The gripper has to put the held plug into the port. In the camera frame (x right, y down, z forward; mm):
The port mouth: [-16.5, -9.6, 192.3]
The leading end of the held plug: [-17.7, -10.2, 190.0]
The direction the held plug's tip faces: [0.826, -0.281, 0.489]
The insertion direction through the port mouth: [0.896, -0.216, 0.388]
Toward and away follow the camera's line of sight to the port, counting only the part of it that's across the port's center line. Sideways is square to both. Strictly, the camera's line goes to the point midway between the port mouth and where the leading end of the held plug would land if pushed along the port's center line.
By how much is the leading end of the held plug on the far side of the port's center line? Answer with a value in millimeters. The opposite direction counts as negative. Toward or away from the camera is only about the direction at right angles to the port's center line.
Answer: -1.6
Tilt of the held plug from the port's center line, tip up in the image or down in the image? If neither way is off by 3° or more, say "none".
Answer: Up
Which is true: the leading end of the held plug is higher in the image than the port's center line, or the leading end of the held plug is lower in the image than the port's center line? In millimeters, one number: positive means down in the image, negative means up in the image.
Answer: -1.0
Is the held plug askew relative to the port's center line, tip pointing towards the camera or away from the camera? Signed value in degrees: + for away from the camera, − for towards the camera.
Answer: 6.9
